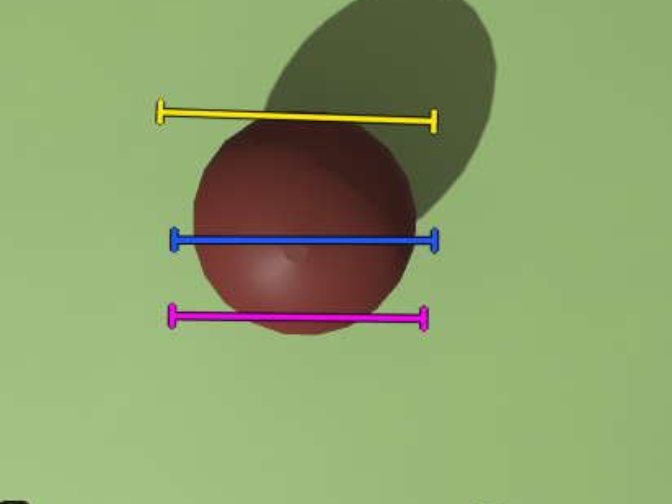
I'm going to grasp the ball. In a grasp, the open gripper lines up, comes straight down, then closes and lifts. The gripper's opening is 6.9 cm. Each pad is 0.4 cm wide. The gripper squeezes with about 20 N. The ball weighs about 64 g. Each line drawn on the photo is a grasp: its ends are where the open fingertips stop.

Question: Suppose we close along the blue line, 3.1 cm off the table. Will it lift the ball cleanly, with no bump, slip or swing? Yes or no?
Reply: Yes
